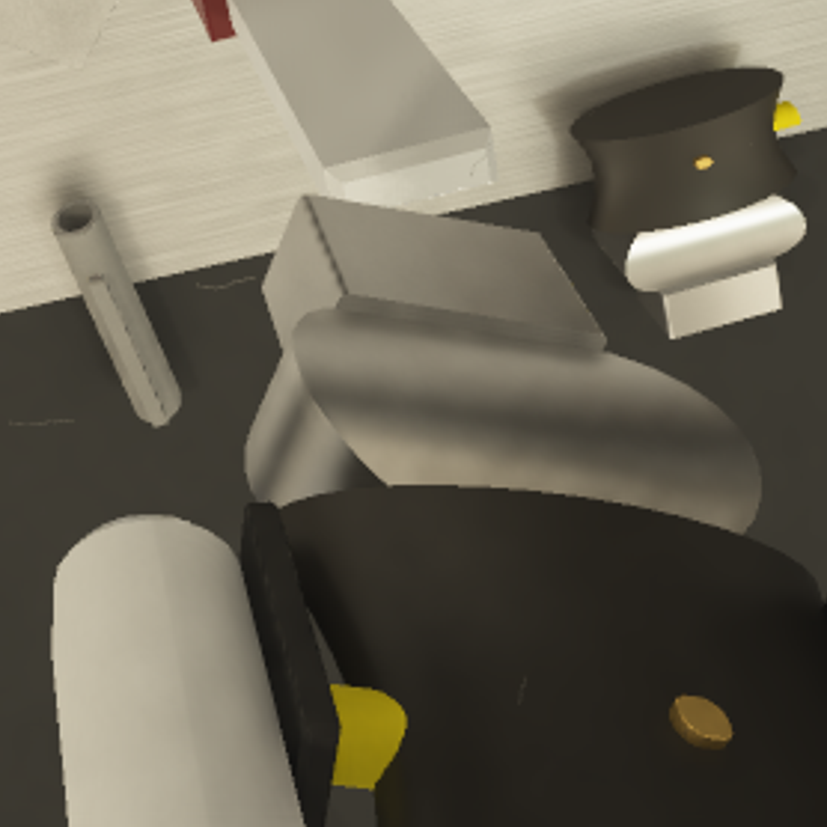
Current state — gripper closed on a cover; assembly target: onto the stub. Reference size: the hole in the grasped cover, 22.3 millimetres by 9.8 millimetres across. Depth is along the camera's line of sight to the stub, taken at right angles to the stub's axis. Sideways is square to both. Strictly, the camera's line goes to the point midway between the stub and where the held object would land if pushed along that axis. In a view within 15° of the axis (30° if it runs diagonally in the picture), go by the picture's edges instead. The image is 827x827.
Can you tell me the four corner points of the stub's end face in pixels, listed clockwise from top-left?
[342, 183], [485, 148], [490, 181], [349, 216]

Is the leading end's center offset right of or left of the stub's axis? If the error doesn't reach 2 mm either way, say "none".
Left

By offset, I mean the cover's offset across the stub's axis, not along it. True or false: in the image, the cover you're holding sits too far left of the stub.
True

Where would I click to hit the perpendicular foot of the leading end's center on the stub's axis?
[504, 317]

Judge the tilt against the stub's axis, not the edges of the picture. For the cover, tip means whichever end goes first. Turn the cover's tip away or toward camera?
away

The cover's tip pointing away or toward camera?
toward

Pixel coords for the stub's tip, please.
[416, 182]

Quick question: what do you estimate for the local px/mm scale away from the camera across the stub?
6.8

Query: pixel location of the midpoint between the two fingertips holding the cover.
[545, 589]

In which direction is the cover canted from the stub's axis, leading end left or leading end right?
Right

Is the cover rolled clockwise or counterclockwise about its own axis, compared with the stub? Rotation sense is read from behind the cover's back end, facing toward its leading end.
Clockwise

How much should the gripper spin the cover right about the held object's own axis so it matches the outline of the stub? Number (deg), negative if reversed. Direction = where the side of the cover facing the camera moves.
-27

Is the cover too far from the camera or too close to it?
Too close to the camera, by 12.6 mm.

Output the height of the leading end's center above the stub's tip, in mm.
21.9 mm

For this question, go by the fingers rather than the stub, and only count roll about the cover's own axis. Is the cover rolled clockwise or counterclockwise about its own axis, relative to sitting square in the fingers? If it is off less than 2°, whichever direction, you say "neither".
Clockwise

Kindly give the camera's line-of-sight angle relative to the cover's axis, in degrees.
48°

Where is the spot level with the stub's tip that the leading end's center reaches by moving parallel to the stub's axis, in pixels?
[325, 132]

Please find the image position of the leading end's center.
[399, 261]

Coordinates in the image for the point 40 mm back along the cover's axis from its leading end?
[604, 686]

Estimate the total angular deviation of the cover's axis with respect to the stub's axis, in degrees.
4°
